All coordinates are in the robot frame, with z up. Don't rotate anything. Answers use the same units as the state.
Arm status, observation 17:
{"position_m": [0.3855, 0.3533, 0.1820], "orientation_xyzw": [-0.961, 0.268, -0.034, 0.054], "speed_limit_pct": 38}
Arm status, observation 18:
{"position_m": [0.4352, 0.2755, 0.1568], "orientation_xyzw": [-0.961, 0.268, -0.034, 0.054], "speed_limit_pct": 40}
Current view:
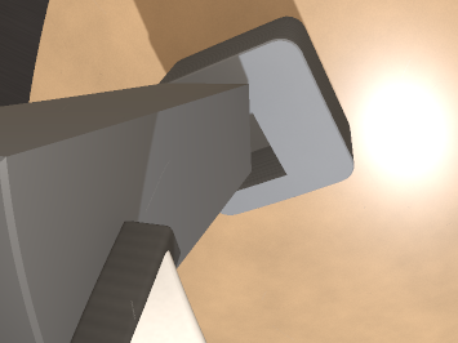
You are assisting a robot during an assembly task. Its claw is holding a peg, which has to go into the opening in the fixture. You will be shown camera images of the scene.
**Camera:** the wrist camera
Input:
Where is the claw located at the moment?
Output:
[0.4352, 0.2755, 0.1568]

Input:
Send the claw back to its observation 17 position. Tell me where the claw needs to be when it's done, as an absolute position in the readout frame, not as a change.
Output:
[0.3855, 0.3533, 0.1820]

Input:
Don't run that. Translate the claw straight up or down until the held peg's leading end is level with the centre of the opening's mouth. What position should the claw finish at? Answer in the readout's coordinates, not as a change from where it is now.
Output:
[0.4352, 0.2755, 0.1506]
